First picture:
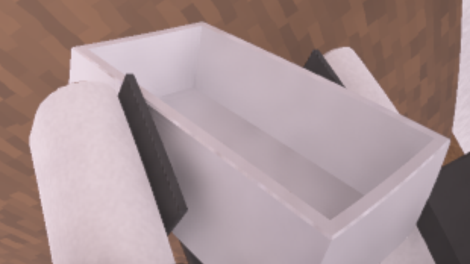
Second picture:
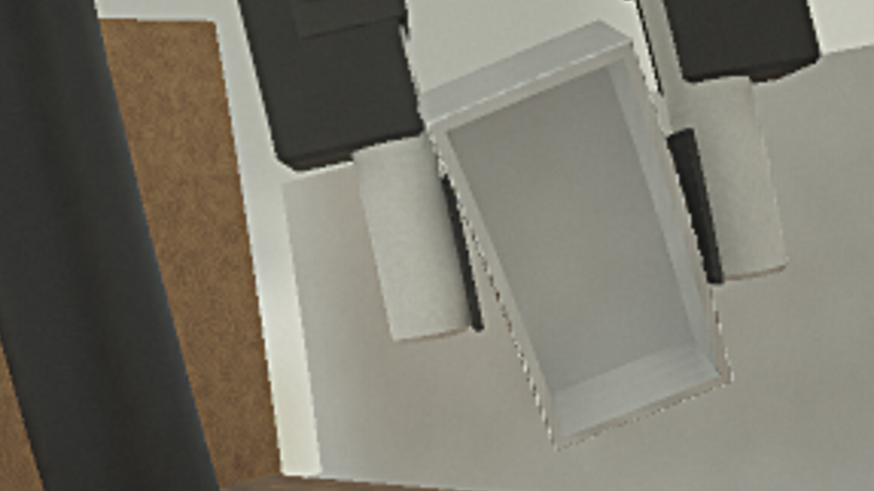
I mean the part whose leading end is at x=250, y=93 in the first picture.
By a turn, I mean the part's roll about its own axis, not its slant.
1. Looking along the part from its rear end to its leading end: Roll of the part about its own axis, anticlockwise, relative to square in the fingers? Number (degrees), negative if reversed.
-11.0

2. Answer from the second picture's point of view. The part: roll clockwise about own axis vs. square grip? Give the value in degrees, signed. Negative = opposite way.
-11.0
